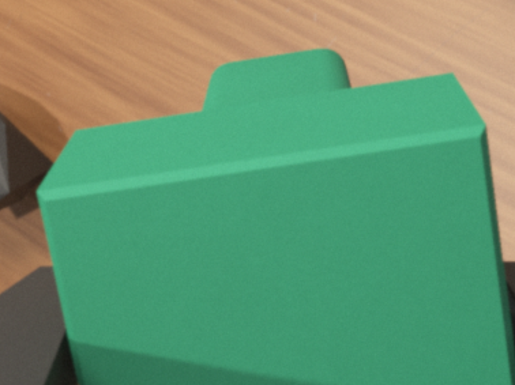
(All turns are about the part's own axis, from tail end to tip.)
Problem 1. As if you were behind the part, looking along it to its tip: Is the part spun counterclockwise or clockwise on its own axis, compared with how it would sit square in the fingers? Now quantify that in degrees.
Counterclockwise, 9 degrees
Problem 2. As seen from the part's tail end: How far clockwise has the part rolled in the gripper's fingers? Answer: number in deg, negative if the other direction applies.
-9
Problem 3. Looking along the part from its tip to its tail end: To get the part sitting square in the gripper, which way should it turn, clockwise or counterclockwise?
Counterclockwise
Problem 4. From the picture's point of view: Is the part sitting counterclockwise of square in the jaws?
Yes
